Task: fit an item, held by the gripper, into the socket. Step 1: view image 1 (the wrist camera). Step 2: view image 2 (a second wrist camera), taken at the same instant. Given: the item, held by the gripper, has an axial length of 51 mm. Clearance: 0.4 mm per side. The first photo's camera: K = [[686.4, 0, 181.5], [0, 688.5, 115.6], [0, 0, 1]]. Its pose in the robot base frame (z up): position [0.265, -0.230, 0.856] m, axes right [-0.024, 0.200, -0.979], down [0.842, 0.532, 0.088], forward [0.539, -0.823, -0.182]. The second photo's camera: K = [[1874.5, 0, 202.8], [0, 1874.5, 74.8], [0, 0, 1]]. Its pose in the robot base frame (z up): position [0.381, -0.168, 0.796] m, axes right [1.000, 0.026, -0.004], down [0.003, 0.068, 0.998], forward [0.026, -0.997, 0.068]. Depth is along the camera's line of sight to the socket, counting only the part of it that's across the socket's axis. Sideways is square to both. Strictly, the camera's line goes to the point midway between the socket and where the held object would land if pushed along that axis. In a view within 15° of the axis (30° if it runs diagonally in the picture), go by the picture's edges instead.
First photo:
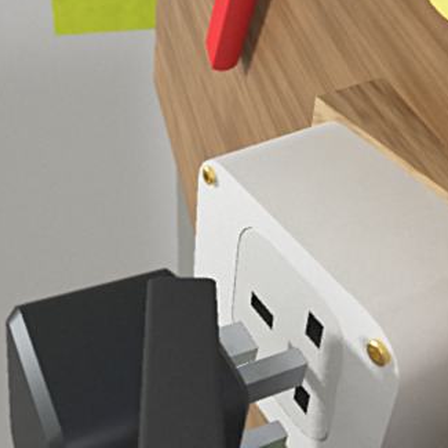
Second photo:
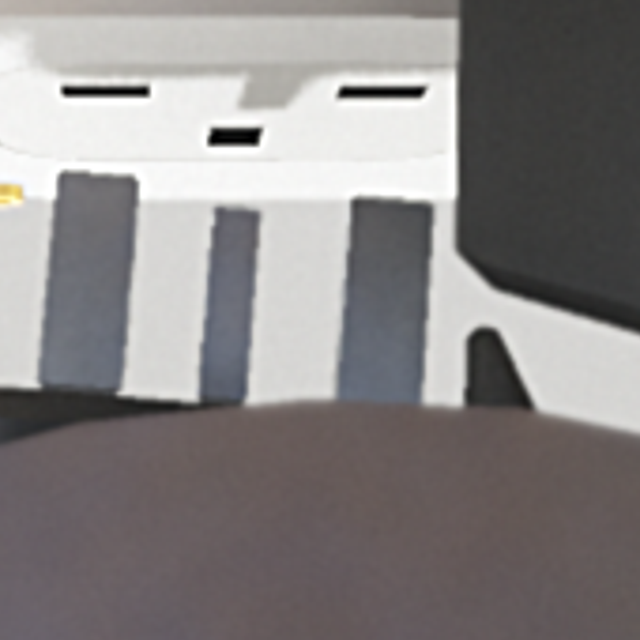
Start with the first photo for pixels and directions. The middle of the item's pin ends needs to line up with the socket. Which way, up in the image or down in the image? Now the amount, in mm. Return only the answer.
up, 4.8 mm
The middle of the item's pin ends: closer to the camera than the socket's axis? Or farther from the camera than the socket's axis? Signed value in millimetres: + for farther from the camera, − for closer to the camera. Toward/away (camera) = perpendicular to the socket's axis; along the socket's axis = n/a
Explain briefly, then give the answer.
The first photo: tip at [267, 365], socket at [281, 333]
The second photo: tip at [239, 198], socket at [238, 118]
Let g be the gap along the axis, d the offset away from the first photo's camera, and s the offset downward in the first photo
s ≈ 4.8 mm
In the first photo it looks 5.6 mm out along the axis: 0.89 g + 0.45 d - 0.01 s = 5.6
In the second photo it looks 0.0 mm across the axis (right is positive): 0.83 d + 0.56 s = 0.0
Solving: g = 8.0 mm, d = -3.2 mm
So: -3.2
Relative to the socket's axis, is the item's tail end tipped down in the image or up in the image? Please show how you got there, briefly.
Tip at [267, 365]
30 mm back along its center line: [136, 410]
If it were straight, that would be at [140, 428]
The difference has a component of 17.6 px up in the image
At about 5.52 px/mm, that's 17.6 / 5.52 = 3.2 mm
Its tail end leans asin(3.2 / 30) = 6° that way, so its tip points down in the image
So: up
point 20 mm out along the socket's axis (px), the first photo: [204, 369]
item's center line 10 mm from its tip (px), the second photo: [229, 323]
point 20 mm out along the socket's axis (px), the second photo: [240, 356]
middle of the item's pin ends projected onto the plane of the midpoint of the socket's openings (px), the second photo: [238, 102]
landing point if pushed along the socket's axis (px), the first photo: [296, 351]
